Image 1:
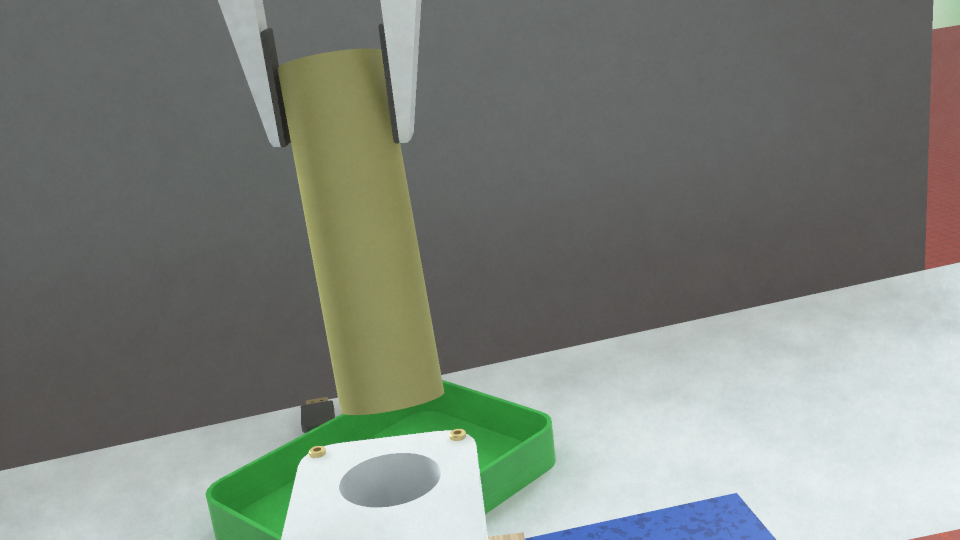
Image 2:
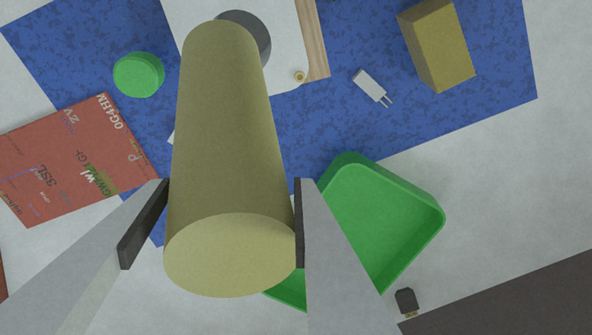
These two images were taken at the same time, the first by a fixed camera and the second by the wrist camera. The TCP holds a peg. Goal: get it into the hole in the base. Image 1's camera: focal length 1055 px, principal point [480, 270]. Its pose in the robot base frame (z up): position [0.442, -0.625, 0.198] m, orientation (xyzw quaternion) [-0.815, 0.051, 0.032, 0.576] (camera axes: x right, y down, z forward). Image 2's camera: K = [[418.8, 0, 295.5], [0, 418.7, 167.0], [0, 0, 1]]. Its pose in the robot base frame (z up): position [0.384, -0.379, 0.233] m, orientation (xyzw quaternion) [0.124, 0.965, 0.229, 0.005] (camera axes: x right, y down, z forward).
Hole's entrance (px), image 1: [390, 478]
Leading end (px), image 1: [392, 401]
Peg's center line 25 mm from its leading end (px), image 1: [377, 315]
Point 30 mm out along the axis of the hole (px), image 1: [375, 387]
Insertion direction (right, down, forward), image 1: [0.11, 0.94, 0.33]
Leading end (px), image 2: [221, 57]
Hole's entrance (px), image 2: [237, 45]
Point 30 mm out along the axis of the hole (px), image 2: [231, 59]
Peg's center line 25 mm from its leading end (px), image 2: [223, 89]
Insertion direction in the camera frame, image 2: [-0.05, -0.44, 0.89]
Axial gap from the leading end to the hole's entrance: 25.7 mm
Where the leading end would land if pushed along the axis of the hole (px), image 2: [227, 45]
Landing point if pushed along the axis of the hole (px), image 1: [404, 479]

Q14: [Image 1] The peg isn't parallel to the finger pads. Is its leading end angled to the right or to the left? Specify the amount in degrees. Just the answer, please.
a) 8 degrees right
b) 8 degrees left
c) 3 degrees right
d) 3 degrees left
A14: a

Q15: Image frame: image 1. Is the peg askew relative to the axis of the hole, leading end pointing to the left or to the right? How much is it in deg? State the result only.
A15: 1 degree right

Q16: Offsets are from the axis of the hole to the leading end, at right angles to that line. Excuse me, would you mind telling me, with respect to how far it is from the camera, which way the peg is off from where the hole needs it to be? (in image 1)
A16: Too near the camera

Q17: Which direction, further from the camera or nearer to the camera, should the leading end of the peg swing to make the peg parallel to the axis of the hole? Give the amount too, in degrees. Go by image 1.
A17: 16 degrees further

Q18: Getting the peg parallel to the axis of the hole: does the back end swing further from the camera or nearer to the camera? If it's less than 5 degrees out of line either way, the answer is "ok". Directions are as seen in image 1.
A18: Nearer

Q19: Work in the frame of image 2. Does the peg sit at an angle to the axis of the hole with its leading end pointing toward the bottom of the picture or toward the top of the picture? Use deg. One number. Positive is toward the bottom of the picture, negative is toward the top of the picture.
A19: -15

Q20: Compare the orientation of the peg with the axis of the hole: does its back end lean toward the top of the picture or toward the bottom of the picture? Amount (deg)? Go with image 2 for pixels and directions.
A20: 15 degrees down
